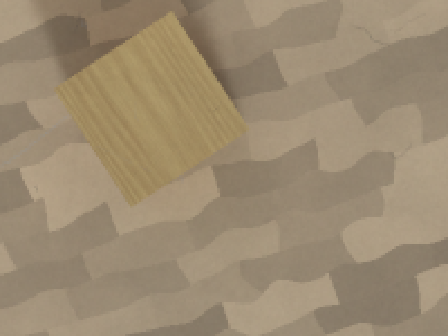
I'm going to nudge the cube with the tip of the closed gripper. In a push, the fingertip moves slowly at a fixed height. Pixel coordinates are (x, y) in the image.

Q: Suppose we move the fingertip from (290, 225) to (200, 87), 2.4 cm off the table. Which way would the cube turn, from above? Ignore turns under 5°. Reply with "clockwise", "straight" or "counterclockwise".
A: counterclockwise
